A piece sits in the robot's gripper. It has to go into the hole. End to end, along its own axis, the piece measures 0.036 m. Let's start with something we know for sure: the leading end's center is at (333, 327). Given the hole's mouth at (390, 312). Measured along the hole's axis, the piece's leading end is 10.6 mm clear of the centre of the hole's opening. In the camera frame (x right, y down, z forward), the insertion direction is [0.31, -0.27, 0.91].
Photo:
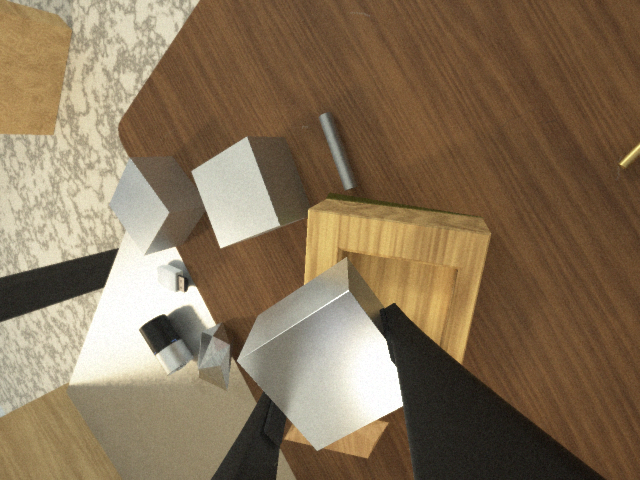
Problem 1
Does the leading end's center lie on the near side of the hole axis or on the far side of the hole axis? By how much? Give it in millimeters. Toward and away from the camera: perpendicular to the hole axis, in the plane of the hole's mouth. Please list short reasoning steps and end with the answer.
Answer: Leading end at (333, 327), hole at (390, 312)
Gap along the axis ≈ 10.6 mm
Pushed straight in, it lands at (339, 317)
Its miss has a component of 25.7 px to the far side
Scale that way ≈ 1.77 px/mm
Offset = 25.7 / 1.77 = 14.5 mm
=> 14.5 mm to the far side
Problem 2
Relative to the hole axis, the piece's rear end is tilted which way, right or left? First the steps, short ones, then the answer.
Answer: Leading end at (333, 327)
30 mm back along its center line: (332, 367)
If it were straight, that would be at (313, 364)
The difference has a component of 18.4 px right
At about 2.52 px/mm, that's 18.4 / 2.52 = 7.3 mm
Its rear end leans asin(7.3 / 30) = 14° that way, so its leading end points left
=> Right
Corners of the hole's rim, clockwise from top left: (341, 251), (458, 271), (438, 372), (333, 346)
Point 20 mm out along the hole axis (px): (384, 333)
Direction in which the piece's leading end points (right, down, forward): [0.06, -0.28, 0.96]
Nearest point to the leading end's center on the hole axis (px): (387, 322)
